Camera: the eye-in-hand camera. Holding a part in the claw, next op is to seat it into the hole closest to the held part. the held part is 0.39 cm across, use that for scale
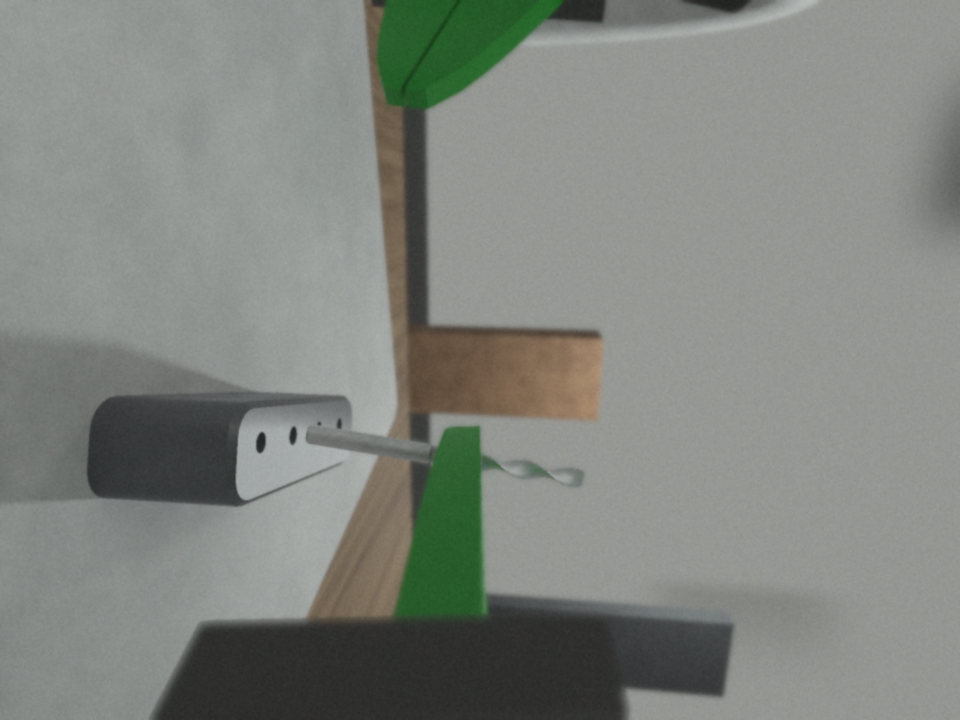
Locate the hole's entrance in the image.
(261, 442)

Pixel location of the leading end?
(308, 433)

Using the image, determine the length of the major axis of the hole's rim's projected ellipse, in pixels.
22 px

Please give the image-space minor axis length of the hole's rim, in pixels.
10 px

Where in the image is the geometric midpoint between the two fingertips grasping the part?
(466, 450)

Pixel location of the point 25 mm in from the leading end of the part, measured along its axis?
(431, 454)

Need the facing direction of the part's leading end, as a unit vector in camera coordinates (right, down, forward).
[-0.99, -0.16, 0.00]

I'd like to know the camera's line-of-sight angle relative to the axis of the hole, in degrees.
64 degrees

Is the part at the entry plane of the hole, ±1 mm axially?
No

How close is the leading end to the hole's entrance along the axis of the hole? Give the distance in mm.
10.5 mm

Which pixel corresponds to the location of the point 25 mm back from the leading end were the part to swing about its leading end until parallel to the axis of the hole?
(431, 439)

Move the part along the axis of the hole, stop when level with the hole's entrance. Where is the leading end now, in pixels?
(258, 431)

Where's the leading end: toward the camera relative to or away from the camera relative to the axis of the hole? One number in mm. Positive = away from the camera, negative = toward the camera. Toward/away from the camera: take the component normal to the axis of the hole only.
-1.8

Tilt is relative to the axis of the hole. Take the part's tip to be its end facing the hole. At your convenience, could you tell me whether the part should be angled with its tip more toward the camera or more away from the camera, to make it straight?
Away

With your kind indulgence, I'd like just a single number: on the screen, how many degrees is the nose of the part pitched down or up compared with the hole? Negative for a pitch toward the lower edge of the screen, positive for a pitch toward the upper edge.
+6°

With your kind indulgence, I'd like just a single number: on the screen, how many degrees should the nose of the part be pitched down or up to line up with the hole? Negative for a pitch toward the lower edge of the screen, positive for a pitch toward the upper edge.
-6°
